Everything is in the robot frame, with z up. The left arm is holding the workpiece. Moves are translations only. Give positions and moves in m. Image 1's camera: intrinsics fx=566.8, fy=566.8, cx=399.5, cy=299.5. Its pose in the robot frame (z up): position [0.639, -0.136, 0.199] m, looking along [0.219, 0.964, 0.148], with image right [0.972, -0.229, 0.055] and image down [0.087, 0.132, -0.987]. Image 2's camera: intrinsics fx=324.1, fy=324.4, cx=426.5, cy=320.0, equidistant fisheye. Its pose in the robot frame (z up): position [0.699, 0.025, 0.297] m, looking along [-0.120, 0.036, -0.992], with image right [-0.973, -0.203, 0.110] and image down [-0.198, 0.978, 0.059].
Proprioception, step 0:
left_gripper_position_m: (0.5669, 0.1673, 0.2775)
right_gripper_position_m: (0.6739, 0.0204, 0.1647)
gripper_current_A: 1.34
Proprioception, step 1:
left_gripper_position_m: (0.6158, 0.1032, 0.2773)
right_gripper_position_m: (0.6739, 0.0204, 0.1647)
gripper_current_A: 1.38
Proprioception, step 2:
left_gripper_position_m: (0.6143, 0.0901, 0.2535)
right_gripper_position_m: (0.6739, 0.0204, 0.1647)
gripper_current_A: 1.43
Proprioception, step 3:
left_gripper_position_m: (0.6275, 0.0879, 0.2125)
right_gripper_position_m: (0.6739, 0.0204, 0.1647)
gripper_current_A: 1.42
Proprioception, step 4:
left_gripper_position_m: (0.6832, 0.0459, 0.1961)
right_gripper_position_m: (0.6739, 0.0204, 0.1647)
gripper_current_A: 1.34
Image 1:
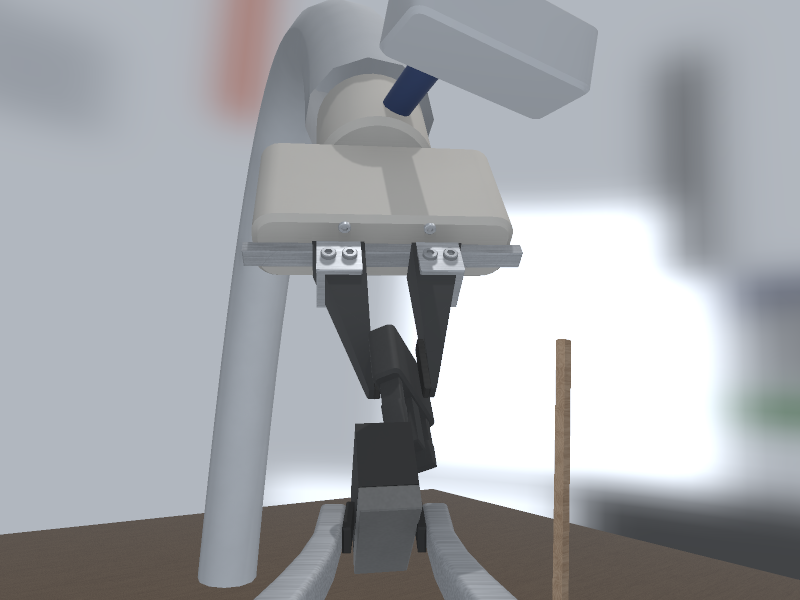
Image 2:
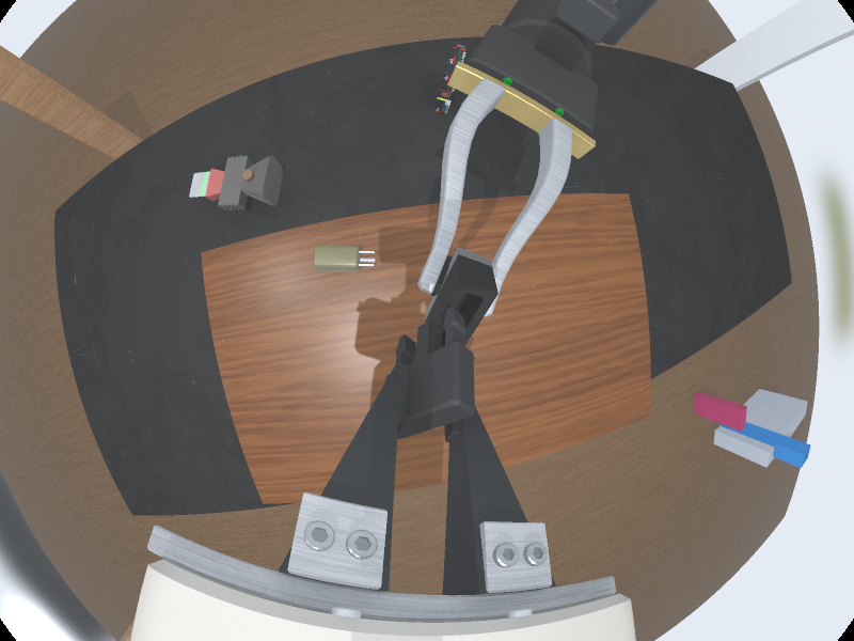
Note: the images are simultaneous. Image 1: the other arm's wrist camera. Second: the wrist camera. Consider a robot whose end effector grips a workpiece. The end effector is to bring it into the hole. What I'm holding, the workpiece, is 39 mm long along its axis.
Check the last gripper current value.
1.34 A
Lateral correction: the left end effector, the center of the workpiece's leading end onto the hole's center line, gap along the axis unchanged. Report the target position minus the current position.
(-0.0105, -0.0006, 0.0004)
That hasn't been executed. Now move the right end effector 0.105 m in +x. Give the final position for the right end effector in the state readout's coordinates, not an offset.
(0.7789, 0.0204, 0.1647)
